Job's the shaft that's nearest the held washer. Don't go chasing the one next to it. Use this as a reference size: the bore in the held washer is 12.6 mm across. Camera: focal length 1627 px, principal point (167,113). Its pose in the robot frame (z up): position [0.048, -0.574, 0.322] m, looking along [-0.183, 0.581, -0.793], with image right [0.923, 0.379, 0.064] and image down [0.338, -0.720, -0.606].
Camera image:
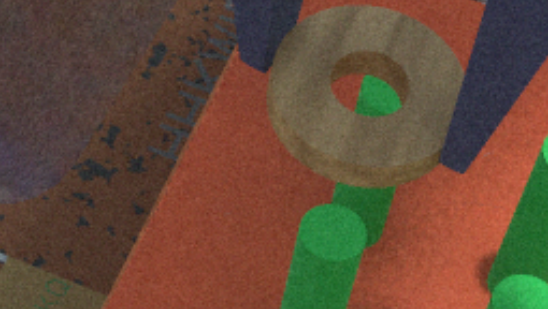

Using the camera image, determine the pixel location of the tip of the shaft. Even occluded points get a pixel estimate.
(333,232)
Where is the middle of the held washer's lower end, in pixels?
(362,106)
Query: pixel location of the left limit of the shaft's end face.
(300,223)
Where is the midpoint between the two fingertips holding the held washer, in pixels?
(362,100)
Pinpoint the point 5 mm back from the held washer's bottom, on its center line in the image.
(368,88)
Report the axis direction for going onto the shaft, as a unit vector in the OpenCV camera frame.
[-0.06, 0.61, 0.79]
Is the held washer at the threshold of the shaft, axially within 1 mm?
no
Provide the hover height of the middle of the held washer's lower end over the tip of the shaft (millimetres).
39 mm
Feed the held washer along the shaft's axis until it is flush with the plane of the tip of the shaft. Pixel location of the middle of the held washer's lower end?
(327,239)
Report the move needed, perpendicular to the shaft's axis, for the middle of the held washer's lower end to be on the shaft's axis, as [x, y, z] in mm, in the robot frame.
[0.4, 1.9, 0.0]
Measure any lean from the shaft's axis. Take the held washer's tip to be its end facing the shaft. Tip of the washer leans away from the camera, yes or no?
Yes
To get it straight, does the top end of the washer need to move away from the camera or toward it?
Away
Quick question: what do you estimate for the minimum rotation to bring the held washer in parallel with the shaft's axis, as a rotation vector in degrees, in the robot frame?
[-3, -2, 0]
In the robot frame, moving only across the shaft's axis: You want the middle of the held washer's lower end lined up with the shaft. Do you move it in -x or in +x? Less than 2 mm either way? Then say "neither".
neither
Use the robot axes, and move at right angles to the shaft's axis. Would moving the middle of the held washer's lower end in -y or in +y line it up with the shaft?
+y
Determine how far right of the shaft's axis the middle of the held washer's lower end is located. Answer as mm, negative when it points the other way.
-1
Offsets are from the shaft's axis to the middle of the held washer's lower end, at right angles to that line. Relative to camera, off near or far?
Near
